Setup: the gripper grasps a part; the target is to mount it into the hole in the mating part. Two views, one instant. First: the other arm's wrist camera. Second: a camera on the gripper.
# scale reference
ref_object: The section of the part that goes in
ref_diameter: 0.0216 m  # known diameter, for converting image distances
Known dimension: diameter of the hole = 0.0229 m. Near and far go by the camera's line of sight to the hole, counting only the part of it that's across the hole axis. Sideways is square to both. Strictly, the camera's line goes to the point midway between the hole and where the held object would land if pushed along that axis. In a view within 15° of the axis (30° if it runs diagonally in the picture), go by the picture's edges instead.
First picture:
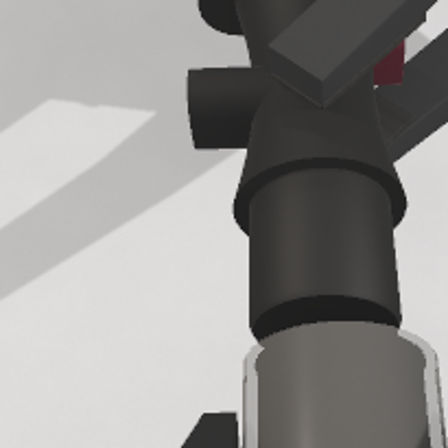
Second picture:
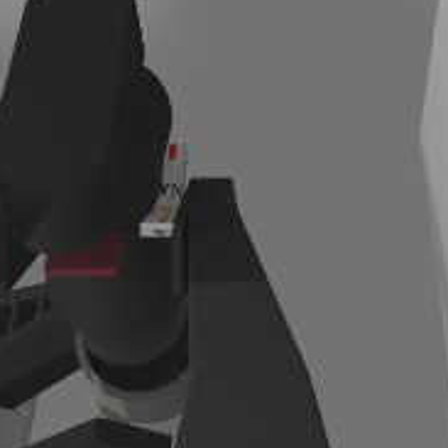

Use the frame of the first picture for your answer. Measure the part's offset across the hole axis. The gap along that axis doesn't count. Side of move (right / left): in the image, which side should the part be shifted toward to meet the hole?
Right
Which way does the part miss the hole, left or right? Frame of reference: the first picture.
left
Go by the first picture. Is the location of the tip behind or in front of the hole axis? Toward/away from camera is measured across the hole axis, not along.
In front
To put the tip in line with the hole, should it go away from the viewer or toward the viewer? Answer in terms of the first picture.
Away
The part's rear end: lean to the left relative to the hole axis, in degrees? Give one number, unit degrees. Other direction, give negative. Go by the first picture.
1
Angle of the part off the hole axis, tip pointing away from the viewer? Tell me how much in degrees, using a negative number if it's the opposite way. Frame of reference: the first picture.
0
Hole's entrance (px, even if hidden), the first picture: [339, 366]
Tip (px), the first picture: [325, 330]
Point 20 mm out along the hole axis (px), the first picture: [334, 245]
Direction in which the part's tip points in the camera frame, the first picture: [0.00, 0.82, -0.57]
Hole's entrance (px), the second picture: [144, 329]
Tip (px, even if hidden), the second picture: [133, 310]
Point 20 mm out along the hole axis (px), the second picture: [132, 287]
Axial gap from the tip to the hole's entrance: 4.8 mm
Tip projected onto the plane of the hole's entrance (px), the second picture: [136, 320]
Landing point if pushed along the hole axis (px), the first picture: [326, 361]
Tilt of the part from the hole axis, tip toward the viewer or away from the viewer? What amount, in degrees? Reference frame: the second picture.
Toward, 1°
